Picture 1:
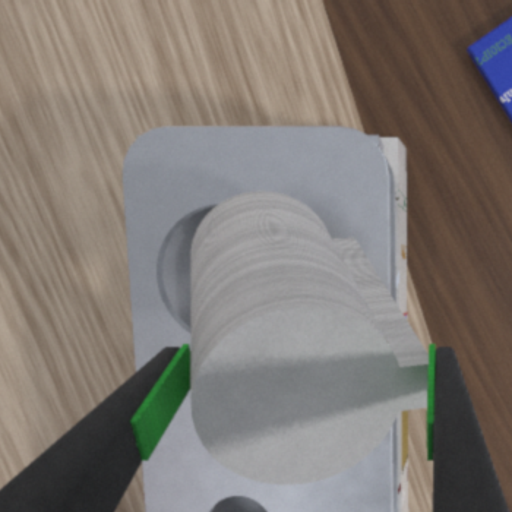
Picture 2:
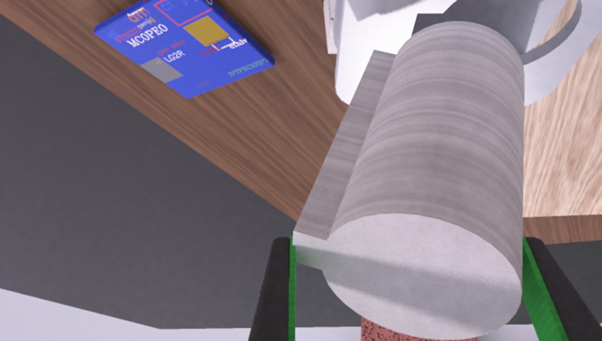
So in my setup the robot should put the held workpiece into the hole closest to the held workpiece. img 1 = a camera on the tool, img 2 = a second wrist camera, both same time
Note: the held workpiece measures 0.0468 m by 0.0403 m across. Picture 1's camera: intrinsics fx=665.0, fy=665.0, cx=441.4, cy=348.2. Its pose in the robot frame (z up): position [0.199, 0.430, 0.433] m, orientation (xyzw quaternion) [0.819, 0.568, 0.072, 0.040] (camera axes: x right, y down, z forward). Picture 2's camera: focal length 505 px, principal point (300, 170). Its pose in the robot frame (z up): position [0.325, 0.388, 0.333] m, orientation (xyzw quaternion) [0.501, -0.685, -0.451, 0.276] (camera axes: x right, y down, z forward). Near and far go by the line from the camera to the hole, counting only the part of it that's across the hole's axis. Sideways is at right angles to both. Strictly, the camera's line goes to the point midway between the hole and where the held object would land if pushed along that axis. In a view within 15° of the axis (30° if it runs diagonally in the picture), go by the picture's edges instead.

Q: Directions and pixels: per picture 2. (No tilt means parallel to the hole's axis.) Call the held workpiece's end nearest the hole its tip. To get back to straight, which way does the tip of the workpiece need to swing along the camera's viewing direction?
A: Toward the camera
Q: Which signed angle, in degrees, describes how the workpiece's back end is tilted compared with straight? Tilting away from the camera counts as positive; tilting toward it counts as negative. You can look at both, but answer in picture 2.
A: -26°
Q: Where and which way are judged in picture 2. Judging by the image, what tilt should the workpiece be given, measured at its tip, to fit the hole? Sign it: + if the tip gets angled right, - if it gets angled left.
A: -9°
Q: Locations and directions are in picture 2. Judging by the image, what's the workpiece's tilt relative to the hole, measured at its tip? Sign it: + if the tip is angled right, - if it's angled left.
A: 9°
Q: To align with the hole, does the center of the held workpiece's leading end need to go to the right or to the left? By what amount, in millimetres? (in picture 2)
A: 17 mm right
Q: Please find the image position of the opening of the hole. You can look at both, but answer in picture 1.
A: (227, 275)
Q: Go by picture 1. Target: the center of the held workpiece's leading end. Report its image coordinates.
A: (264, 259)
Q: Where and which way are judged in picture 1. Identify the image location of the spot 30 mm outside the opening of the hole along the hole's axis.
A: (191, 280)
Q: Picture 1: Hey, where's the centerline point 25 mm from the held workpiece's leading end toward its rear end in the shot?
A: (273, 293)
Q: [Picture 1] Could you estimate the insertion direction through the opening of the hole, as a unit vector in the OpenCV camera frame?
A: [0.00, -0.15, 0.99]
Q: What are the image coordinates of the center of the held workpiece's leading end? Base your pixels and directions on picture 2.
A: (454, 81)
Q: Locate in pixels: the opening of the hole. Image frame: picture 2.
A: (503, 30)
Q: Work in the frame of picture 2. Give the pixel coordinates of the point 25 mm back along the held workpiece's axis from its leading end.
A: (444, 129)
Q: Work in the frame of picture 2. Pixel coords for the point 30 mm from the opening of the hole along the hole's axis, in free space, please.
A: (521, 110)
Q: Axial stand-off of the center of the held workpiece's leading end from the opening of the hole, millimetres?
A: 16 mm
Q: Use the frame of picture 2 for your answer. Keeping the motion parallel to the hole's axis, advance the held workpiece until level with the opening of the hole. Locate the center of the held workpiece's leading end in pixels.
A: (447, 41)
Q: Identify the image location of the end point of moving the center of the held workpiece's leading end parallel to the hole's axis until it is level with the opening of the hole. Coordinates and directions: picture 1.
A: (278, 258)
